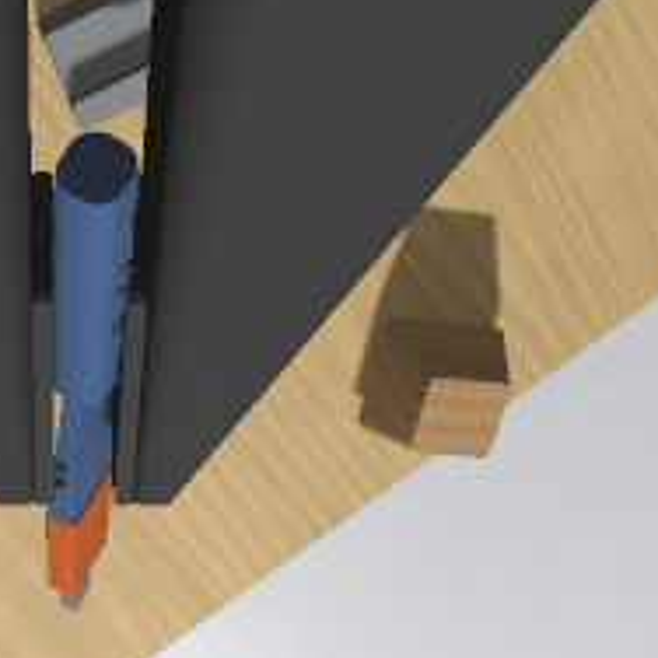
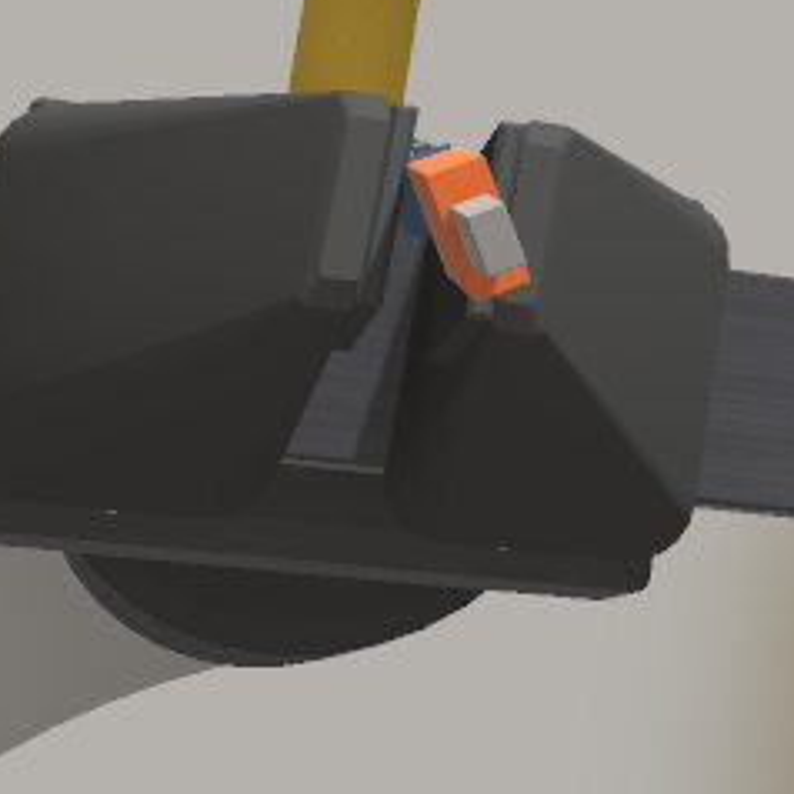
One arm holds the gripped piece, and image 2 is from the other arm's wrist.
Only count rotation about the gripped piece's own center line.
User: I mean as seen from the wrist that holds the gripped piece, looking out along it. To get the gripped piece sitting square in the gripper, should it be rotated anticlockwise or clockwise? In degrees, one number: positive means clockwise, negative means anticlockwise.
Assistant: -30
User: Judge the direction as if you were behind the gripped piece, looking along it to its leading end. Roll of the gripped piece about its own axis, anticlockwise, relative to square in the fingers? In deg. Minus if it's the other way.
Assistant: -30
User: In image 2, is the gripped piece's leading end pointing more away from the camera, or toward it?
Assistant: toward
